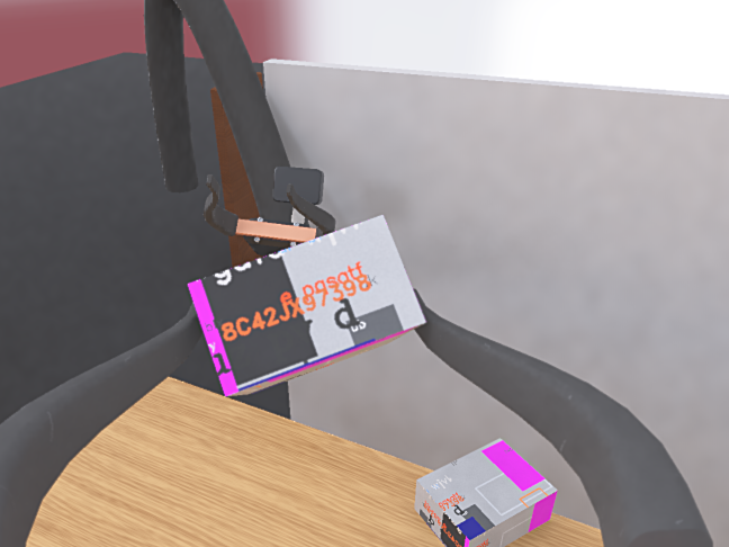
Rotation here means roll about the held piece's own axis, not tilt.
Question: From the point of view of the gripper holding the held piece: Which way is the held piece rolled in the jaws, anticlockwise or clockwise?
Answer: Anticlockwise
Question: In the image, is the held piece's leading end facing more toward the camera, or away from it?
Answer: Away
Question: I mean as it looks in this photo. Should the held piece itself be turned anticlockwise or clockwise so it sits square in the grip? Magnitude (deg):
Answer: Clockwise, 18 degrees
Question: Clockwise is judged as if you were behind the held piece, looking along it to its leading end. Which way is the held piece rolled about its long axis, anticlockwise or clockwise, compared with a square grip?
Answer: Anticlockwise
